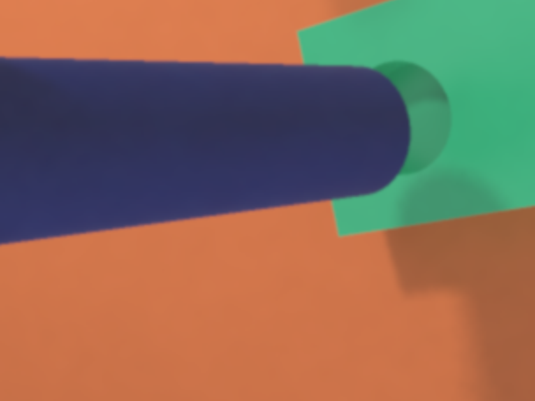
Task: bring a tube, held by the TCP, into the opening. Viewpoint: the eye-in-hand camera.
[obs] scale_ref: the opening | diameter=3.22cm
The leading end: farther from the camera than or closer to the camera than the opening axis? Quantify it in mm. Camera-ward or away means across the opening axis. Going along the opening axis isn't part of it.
Closer, 6.7 mm
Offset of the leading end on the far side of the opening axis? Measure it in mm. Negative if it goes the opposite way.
-6.7
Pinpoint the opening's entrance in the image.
(396, 118)
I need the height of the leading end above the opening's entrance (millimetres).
36.3 mm
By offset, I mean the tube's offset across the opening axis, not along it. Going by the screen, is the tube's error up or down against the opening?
The error is down on the screen.
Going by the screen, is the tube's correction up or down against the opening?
The correction is up on the screen.
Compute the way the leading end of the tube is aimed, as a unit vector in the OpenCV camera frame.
[0.73, -0.01, 0.68]
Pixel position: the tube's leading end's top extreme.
(351, 65)
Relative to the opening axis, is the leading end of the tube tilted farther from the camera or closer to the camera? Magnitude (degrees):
Closer, 9 degrees
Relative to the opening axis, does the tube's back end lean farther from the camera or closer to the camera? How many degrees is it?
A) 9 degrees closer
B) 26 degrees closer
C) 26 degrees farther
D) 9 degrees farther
D
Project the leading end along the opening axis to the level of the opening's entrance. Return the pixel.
(419, 126)
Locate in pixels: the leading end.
(355, 130)
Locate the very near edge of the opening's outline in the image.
(451, 114)
